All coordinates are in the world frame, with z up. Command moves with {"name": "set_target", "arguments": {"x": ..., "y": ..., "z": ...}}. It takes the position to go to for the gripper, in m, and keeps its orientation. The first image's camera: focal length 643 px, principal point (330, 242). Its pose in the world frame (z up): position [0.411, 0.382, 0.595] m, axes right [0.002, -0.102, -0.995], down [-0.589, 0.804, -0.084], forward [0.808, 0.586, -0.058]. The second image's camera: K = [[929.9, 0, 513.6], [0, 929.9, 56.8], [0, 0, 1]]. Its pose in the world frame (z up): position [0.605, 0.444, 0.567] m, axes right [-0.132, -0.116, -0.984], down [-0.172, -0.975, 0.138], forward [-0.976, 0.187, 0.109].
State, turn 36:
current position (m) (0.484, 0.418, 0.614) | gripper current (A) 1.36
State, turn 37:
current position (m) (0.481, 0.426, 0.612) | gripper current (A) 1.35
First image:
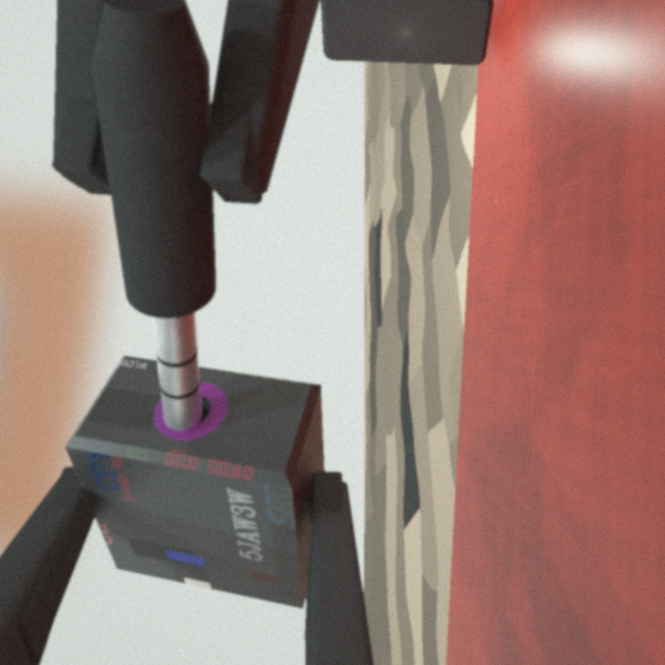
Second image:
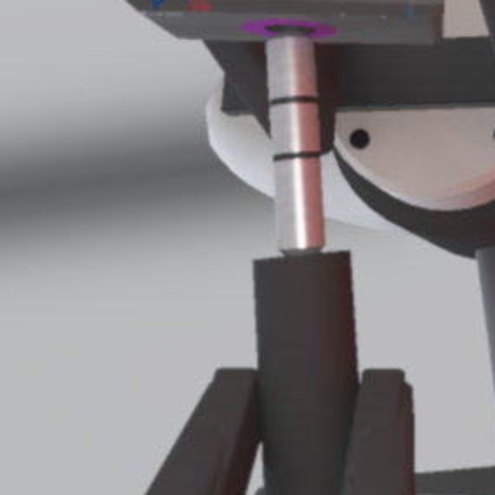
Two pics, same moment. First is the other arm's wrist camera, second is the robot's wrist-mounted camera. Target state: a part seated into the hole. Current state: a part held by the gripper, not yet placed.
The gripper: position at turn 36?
(0.484, 0.418, 0.614)
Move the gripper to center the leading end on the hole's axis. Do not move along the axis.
{"name": "set_target", "arguments": {"x": 0.483, "y": 0.426, "z": 0.611}}
